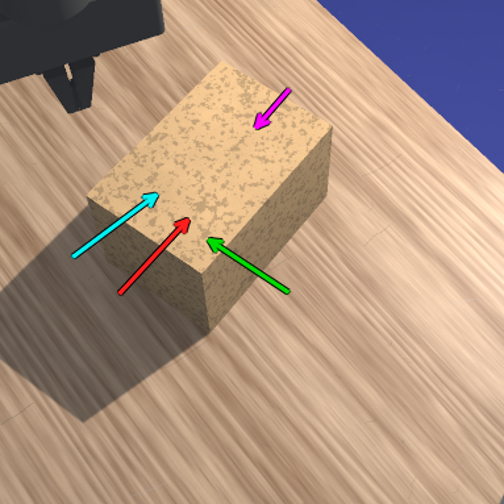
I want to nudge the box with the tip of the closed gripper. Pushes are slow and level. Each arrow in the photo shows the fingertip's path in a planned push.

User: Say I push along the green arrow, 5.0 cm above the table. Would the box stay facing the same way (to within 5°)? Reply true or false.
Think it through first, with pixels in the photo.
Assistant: The push goes from (287, 291) to (209, 240).
In the photo, it goes mostly left.
The center of mass is at (216, 195). Projected to the push's height, it's at (215, 188).
The push's line passes below the center of mass.
Pushing left, below the center of mass, turns it clockwise.
Answer: false
